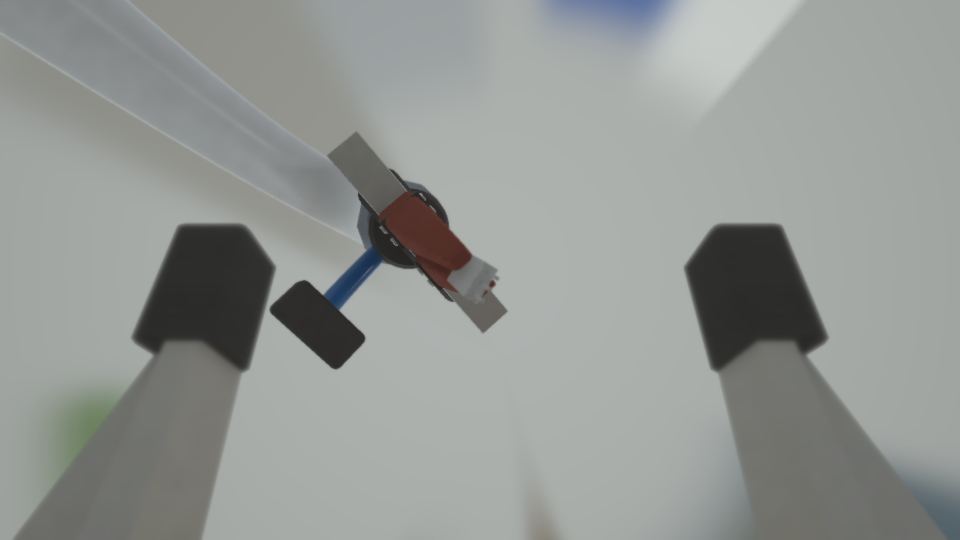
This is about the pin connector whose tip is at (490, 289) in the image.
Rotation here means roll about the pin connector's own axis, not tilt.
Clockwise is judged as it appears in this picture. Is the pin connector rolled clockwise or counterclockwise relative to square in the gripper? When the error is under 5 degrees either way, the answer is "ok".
Counterclockwise
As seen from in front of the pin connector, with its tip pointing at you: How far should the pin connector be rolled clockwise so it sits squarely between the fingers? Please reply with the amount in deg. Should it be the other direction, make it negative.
17
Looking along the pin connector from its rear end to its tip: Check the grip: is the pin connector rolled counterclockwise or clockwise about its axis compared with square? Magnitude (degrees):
Clockwise, 17 degrees
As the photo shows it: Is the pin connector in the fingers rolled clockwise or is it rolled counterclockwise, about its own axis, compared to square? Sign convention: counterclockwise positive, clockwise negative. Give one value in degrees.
17
